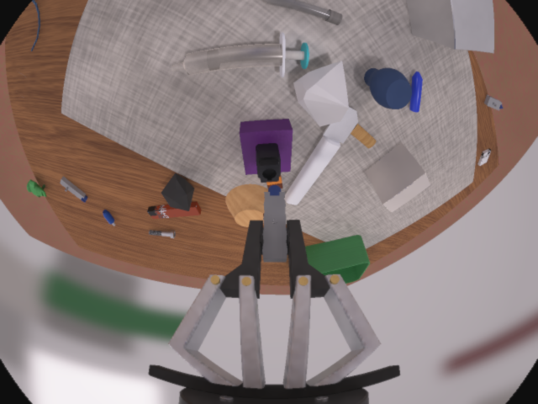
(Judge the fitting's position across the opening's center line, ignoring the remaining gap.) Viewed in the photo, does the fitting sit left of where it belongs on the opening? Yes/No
No

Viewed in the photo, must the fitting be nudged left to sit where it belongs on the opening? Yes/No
Yes

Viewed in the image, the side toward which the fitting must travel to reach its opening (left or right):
Left

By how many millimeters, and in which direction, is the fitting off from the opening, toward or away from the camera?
3.8 mm away from the camera

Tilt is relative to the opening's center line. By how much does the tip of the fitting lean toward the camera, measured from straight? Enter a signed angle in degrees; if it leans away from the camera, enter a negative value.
3.5°

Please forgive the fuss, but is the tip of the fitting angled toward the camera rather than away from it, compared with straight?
Yes

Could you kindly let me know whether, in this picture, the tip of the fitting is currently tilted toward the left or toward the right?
The tip is tilted toward the right.
